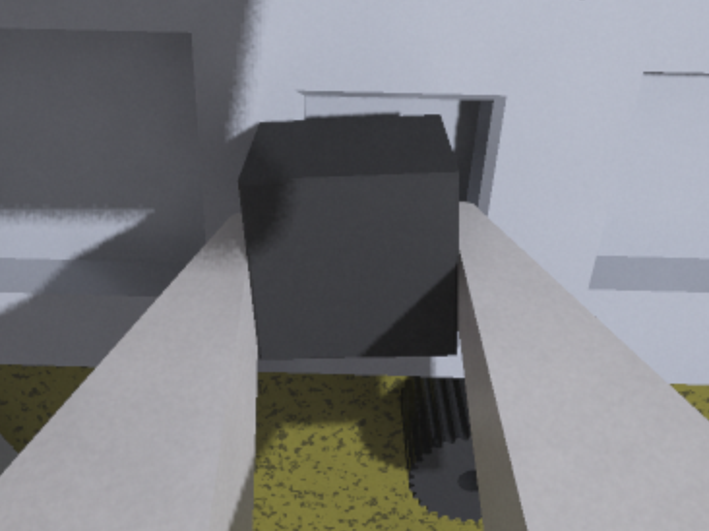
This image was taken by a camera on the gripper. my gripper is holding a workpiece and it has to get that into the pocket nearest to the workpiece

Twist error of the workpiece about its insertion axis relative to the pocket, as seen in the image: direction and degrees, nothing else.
counterclockwise 5°
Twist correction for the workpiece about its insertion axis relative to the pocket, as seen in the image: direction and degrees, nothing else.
clockwise 5°
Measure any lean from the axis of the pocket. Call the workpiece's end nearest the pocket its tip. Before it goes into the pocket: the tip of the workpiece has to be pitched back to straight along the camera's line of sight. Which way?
Toward the lens
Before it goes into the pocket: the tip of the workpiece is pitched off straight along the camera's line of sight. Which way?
Away from the lens
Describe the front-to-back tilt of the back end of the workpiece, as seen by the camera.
Leaning toward the camera
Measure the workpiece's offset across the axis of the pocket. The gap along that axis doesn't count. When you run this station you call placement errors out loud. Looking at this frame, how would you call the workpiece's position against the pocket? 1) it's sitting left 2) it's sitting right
1
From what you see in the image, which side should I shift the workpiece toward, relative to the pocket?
The right
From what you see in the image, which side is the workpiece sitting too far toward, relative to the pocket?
The left
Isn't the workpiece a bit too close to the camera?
No
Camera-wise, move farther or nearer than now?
Nearer
